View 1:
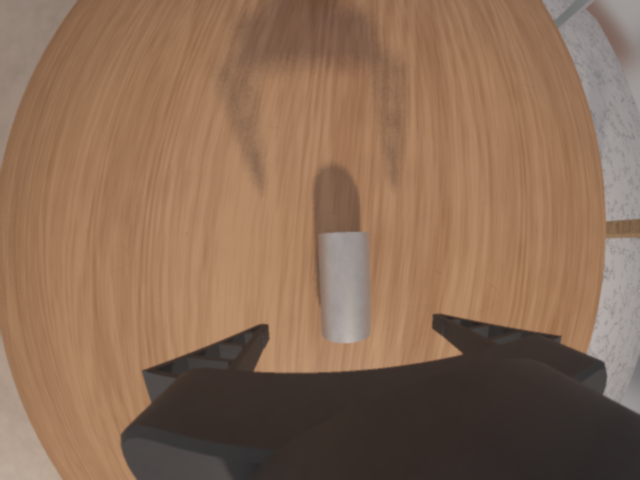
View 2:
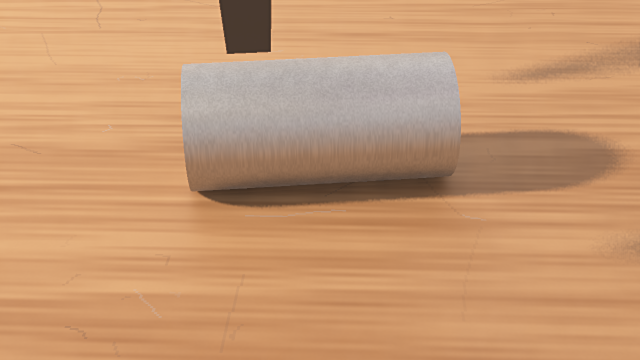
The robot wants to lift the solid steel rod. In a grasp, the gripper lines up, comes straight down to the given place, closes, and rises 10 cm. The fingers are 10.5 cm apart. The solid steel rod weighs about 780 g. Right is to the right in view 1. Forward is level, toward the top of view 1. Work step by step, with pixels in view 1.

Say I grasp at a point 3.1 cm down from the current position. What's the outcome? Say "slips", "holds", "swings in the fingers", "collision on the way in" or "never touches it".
Open fingertips: (276, 317) and (415, 309)
Their height above the table: 3.7 cm
Way in: clear.
The fingers overlap it by 0.3 cm from their tips.
They meet a corner or a slope.
That's too steep for friction to hold.
Answer: slips
